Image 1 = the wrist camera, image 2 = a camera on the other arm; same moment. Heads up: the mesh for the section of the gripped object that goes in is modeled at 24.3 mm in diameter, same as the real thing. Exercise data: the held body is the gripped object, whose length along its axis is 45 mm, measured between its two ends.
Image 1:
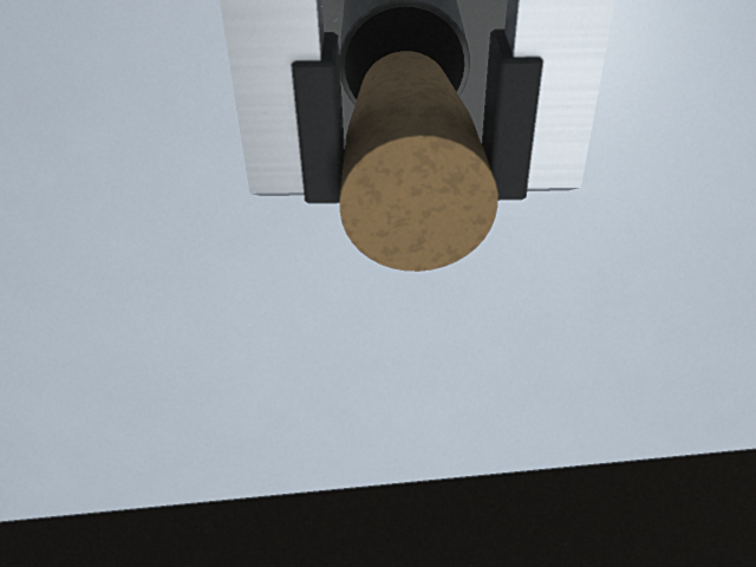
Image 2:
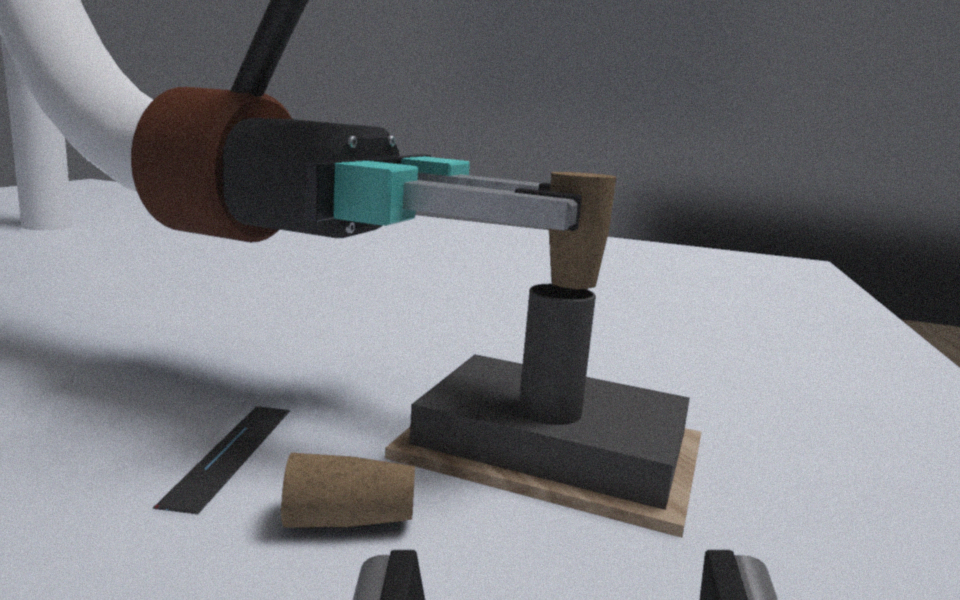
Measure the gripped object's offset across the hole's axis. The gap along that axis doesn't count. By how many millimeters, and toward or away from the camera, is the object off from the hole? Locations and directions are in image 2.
1 mm toward the camera.
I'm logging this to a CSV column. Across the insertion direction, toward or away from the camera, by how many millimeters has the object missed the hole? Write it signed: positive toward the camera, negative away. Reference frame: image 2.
1
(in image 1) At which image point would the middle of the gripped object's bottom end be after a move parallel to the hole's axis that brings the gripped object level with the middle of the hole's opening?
(404, 86)
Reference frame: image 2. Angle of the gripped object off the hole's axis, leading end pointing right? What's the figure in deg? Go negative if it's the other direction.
1
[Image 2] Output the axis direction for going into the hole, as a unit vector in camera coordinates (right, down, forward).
[-0.07, 0.96, 0.25]
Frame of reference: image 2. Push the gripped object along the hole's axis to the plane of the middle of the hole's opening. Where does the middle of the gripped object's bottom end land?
(572, 293)
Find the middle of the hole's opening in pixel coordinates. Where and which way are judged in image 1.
(404, 67)
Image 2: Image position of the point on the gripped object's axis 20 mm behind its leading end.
(577, 235)
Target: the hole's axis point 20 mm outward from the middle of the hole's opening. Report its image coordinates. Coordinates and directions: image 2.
(567, 244)
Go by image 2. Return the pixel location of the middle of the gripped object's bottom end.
(573, 283)
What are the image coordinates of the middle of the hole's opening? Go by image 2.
(562, 291)
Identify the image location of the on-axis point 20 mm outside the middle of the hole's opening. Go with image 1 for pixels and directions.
(407, 110)
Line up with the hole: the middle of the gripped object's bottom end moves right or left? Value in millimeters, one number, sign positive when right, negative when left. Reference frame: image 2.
-4
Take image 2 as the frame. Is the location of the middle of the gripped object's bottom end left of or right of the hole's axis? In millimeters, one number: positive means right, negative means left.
4
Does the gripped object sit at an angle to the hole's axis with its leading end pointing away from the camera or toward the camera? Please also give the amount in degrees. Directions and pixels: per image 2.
toward, 1°
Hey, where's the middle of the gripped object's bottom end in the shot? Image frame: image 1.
(404, 94)
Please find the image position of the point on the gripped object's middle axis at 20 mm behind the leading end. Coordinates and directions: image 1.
(410, 138)
